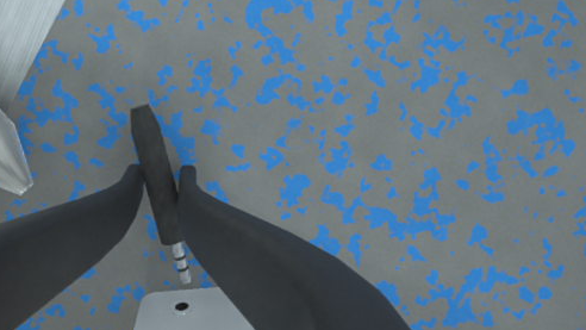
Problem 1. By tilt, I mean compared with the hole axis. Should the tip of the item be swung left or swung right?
It should be swung left.
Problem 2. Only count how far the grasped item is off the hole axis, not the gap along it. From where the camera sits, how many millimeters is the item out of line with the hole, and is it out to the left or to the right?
2.2 mm, to the right
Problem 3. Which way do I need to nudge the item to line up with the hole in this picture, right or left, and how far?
Left, 2.2 mm
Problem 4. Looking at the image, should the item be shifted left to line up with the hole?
Yes
